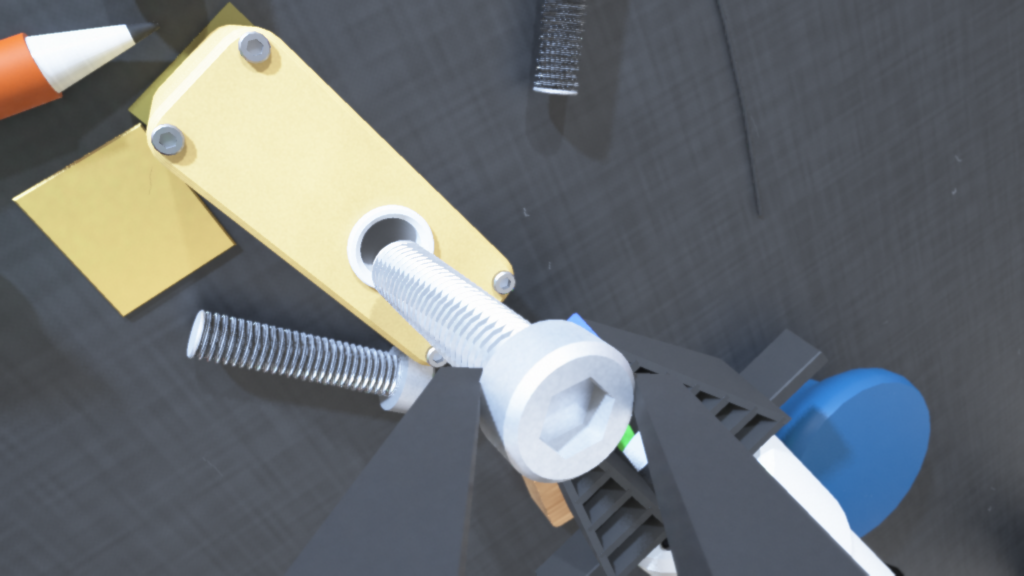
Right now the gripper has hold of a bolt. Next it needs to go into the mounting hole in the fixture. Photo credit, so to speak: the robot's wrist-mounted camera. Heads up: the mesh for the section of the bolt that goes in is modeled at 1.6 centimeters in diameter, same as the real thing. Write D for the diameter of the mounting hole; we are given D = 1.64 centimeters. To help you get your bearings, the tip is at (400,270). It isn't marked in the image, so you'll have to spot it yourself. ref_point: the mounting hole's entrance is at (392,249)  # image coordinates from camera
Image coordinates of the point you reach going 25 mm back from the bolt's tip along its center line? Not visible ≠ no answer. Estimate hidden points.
(440,303)
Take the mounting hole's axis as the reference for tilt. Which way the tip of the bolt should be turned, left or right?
It should be turned to the right.
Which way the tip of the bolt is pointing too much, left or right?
It points too much to the left.
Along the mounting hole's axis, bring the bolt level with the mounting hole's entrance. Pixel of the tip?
(389,258)
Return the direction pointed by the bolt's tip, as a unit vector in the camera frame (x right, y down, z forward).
[-0.47, -0.31, 0.82]
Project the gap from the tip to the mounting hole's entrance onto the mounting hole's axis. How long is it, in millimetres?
11 mm
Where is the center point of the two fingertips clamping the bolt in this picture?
(556,380)
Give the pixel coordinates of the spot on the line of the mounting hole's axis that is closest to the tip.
(404,261)
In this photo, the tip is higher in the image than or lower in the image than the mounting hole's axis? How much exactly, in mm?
2 mm lower
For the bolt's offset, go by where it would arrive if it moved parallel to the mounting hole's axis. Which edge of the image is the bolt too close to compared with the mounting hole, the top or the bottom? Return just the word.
bottom
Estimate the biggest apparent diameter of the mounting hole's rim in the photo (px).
63
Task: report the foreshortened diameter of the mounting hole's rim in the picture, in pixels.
59
